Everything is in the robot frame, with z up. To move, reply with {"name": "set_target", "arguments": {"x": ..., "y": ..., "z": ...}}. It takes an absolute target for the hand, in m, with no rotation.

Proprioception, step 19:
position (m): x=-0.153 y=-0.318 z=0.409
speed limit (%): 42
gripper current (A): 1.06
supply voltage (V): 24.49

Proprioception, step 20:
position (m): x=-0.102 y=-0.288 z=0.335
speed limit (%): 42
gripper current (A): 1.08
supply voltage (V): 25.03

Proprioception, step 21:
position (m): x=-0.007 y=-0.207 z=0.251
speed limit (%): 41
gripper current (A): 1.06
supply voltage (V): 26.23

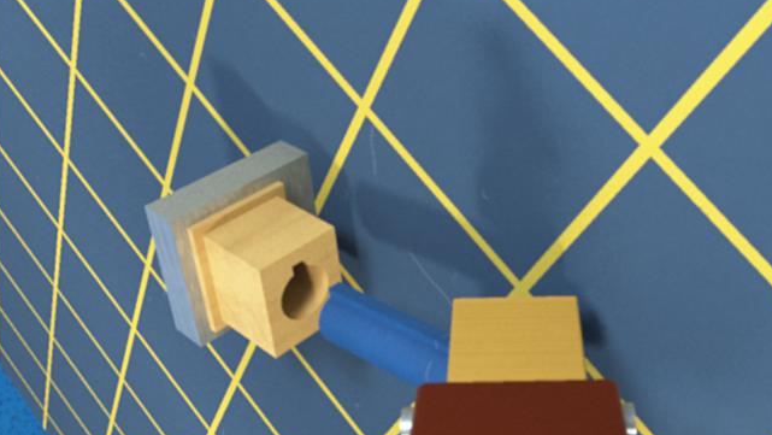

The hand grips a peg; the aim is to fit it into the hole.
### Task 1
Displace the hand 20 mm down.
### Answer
{"name": "set_target", "arguments": {"x": -0.007, "y": -0.207, "z": 0.231}}
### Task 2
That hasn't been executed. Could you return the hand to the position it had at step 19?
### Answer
{"name": "set_target", "arguments": {"x": -0.153, "y": -0.318, "z": 0.409}}
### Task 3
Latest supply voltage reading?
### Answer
26.23 V
